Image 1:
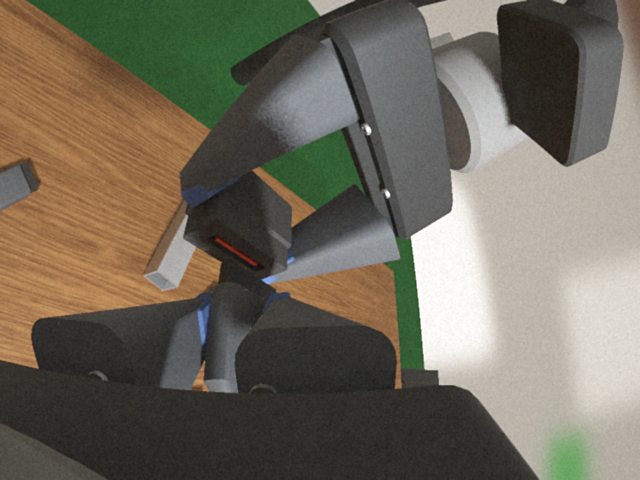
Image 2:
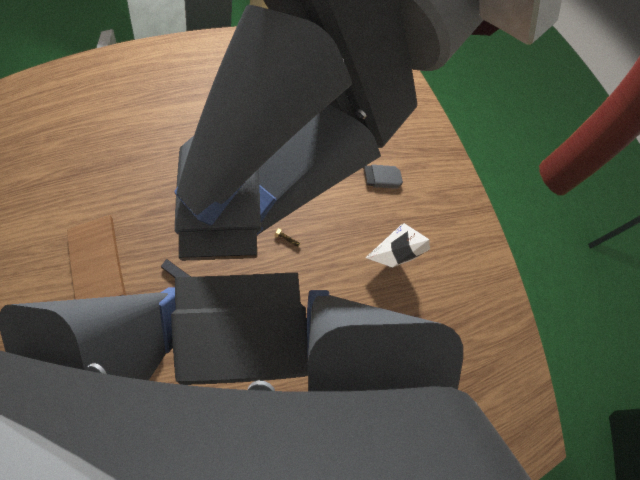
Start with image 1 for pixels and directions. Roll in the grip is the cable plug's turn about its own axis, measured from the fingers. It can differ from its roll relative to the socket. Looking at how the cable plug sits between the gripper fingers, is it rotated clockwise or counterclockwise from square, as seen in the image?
Counterclockwise
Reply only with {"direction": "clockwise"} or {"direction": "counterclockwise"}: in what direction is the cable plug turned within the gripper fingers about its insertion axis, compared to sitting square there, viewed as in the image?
{"direction": "counterclockwise"}
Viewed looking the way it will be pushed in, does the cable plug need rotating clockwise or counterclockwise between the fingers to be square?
clockwise
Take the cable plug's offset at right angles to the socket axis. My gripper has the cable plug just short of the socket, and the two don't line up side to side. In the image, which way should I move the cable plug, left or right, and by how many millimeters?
Left, 5.8 mm
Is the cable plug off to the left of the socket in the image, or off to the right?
It's off to the right.
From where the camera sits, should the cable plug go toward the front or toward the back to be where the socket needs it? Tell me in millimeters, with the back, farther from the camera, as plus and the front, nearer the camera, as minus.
-3.2 mm
